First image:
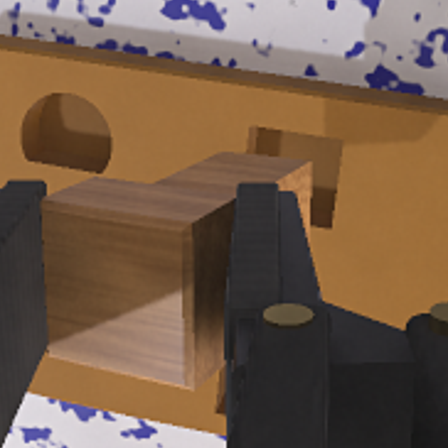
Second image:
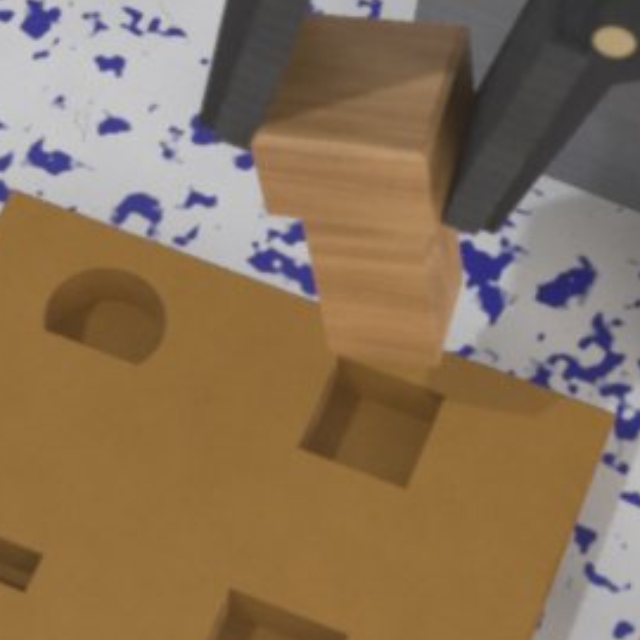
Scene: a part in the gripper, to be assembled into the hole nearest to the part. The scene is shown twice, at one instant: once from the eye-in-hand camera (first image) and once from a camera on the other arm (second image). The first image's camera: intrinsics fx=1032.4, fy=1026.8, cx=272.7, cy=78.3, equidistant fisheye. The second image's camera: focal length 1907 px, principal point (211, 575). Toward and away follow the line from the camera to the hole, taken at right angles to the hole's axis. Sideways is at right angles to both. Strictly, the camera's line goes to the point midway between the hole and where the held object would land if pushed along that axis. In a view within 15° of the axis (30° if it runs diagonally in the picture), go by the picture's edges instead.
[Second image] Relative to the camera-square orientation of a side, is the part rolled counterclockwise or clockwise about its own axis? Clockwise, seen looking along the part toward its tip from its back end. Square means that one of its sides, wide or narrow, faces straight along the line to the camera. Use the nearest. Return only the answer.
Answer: clockwise

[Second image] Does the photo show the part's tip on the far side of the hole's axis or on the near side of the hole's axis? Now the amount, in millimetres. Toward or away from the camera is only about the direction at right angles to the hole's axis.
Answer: far side, 3 mm

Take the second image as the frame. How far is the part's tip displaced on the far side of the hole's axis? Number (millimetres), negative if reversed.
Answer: +3

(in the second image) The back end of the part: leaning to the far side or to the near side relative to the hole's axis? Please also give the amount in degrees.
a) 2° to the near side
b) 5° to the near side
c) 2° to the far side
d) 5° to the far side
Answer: c

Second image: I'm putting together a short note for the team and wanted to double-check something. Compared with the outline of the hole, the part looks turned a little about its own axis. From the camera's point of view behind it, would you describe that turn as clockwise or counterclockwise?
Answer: Counterclockwise
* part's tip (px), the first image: (265, 202)
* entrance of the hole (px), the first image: (290, 177)
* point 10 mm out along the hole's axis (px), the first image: (282, 192)
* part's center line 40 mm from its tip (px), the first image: (149, 273)
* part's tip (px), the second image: (396, 316)
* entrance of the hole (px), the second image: (372, 421)
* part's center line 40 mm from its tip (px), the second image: (367, 133)
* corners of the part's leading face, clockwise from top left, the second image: (357, 266), (463, 279), (437, 368), (330, 353)
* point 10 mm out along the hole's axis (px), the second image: (379, 390)
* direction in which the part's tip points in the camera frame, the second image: [0.18, 0.48, 0.86]
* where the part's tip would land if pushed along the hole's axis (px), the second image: (376, 403)
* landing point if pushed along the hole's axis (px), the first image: (290, 161)

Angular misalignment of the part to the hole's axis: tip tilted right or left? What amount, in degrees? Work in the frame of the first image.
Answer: right, 12°
